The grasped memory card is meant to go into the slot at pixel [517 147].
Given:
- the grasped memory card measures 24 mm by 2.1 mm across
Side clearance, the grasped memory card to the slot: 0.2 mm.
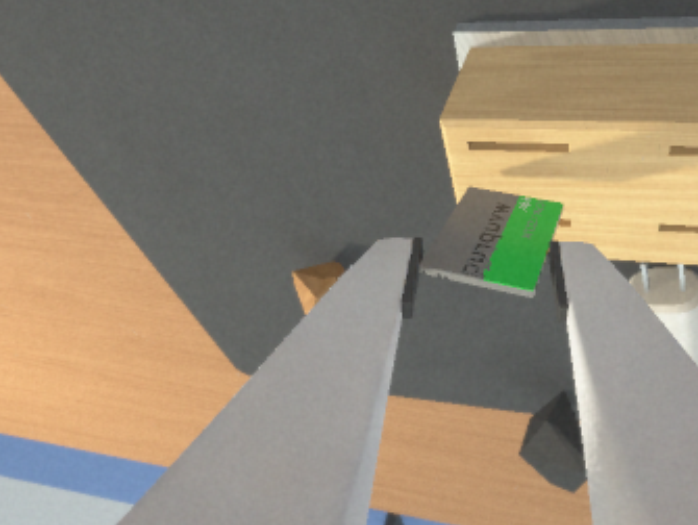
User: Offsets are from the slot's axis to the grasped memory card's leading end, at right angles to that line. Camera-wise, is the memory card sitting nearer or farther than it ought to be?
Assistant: farther
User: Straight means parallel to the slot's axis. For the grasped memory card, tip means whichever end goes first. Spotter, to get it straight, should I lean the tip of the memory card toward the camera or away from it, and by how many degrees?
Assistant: Toward the camera, 9.0°
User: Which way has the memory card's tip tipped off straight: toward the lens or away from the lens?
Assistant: Away from the lens, by 9.0°.
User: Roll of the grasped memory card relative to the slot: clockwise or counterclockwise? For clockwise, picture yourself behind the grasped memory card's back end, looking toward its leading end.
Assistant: Clockwise
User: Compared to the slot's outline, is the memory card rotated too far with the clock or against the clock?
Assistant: with
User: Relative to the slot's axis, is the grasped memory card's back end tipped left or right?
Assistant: Left
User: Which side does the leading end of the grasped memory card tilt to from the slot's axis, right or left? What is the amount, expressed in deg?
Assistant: Right, 7.8 deg
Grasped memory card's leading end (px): [515, 197]
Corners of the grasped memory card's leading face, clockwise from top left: [469, 185], [564, 202], [563, 210], [469, 192]
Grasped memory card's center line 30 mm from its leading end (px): [477, 275]
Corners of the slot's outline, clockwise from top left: [467, 142], [568, 144], [569, 152], [469, 150]
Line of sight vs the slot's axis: 38.9 deg
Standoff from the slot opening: 6.0 mm
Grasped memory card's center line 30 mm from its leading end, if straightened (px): [493, 296]
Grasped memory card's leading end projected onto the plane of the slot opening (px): [519, 181]
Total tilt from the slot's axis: 11.9 deg
